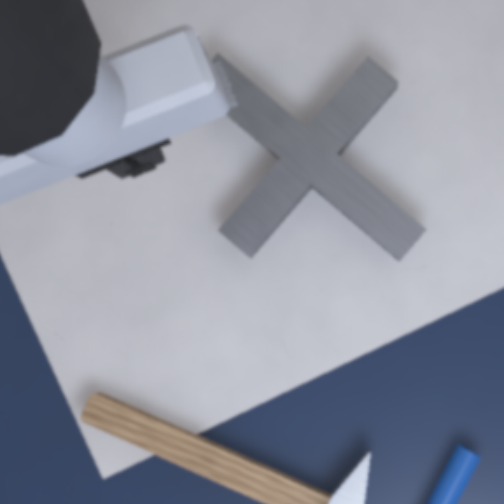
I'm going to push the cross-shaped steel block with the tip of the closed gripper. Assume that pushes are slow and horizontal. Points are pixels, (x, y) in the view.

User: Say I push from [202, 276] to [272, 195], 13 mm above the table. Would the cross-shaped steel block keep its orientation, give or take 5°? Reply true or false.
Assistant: true
